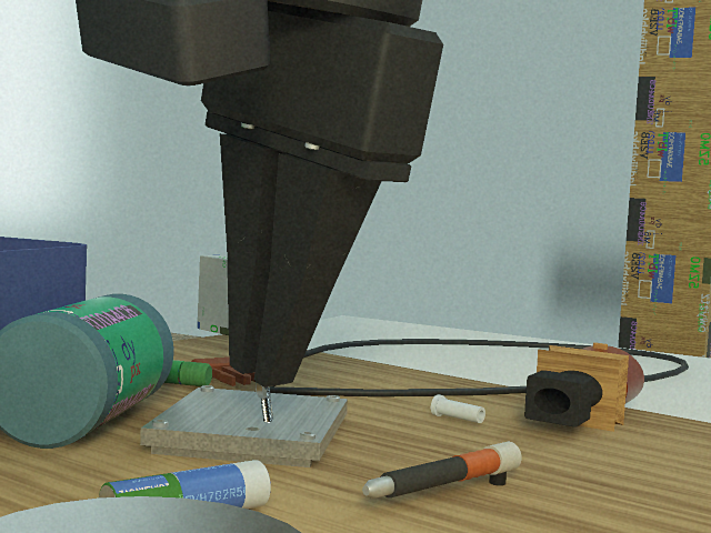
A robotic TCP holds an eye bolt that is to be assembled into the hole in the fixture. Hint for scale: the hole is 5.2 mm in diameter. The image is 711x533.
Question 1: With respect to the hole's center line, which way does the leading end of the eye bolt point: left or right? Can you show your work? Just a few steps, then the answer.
Leading end at [268, 419]
10 mm back along its center line: [265, 398]
If it were straight, that would be at [269, 393]
The difference has a component of 3.9 px left
At about 2.71 px/mm, that's 3.9 / 2.71 = 1.4 mm
Its upper end leans asin(1.4 / 10) = 8° that way, so its leading end points right
Final answer: right
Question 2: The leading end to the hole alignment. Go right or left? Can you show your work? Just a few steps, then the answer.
Leading end at [268, 419], hole at [252, 428]
Gap along the axis ≈ 2.5 mm
Pushed straight in, it lands at [268, 426]
Its miss has a component of 15.2 px right
Scale that way ≈ 2.71 px/mm
Offset = 15.2 / 2.71 = 5.6 mm
Final answer: left
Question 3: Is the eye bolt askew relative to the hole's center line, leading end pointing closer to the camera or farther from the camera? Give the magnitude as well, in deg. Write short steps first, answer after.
If it were straight, the eye bolt would be seen about 76° from end-on
It's seen about 53° from end-on
Its upper end leans 76 - 53 = 23° closer to the camera, so its leading end points farther from the camera
Final answer: farther, 23 deg
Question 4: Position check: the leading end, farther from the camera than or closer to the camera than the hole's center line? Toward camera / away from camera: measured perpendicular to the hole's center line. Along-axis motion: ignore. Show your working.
Leading end at [268, 419], hole at [252, 428]
Gap along the axis ≈ 2.5 mm
Pushed straight in, it lands at [268, 426]
Its miss has a component of 3.0 px farther from the camera
Scale that way ≈ 0.67 px/mm
Offset = 3.0 / 0.67 = 4.5 mm
Final answer: farther
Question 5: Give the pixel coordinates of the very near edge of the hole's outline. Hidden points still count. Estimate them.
[252, 430]
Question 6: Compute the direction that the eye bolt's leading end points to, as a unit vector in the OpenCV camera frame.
[0.06, 0.87, 0.48]
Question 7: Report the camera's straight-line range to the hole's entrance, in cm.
37.2 cm
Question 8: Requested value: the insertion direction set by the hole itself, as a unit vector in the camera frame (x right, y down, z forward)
[-0.05, 1.00, 0.08]
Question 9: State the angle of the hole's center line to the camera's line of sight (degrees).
76 deg
